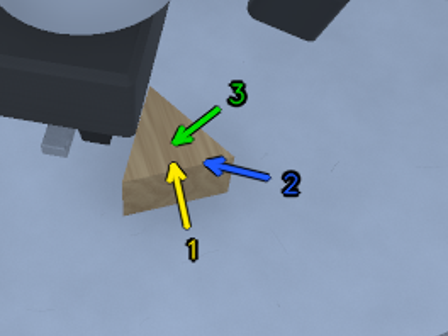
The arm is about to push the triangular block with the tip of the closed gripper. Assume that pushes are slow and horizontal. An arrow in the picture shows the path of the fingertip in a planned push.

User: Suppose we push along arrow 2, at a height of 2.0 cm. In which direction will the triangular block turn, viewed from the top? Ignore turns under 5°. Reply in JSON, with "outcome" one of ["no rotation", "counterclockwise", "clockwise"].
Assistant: {"outcome": "no rotation"}
